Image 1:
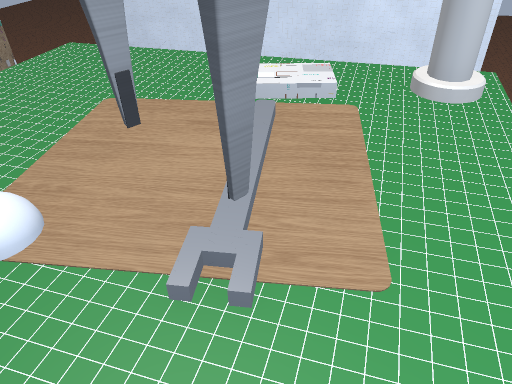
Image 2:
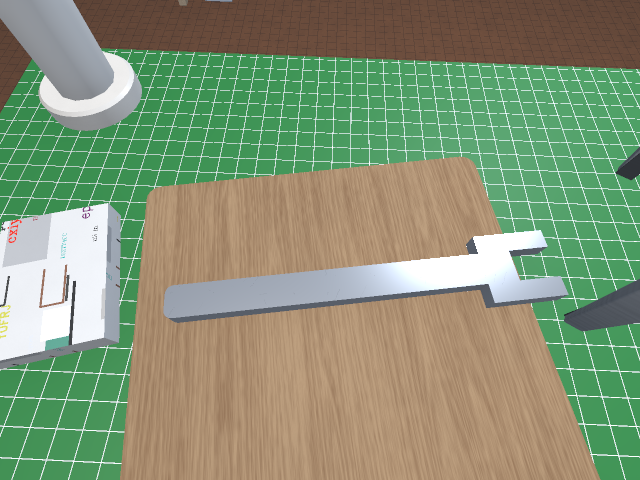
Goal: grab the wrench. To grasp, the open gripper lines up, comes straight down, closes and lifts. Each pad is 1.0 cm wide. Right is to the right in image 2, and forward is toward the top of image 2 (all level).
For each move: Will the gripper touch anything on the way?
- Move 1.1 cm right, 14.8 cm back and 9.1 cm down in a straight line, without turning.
Yes
